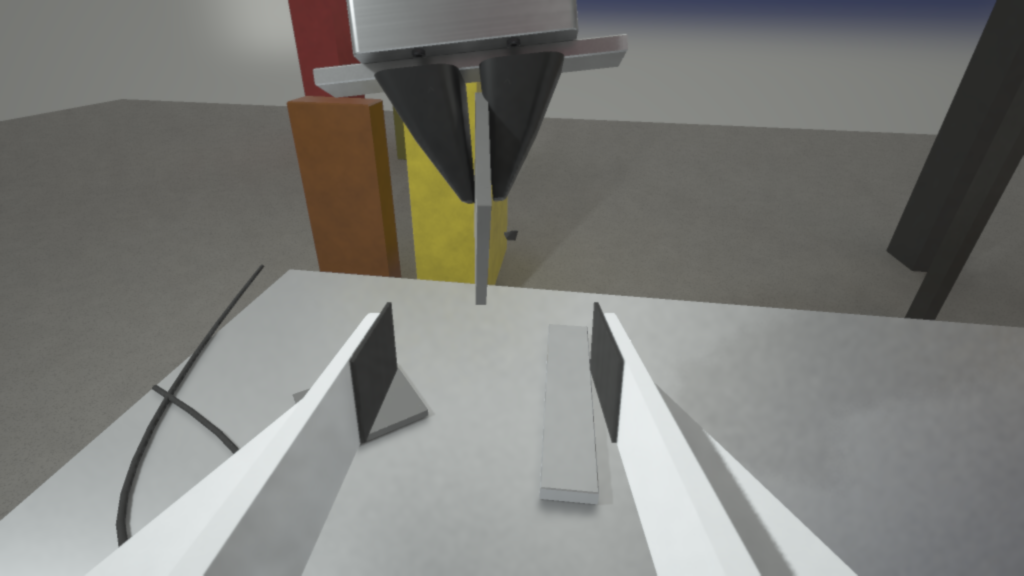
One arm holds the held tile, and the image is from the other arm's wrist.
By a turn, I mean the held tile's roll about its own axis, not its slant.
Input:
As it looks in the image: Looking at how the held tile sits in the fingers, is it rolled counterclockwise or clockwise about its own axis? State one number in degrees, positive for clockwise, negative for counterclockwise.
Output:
9
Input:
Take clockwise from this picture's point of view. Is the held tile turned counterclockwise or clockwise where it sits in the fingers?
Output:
clockwise
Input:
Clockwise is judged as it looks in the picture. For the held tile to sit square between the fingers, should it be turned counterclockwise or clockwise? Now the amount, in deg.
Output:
9 degrees counterclockwise
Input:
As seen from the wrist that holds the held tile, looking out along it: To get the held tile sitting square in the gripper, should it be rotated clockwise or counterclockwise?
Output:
clockwise
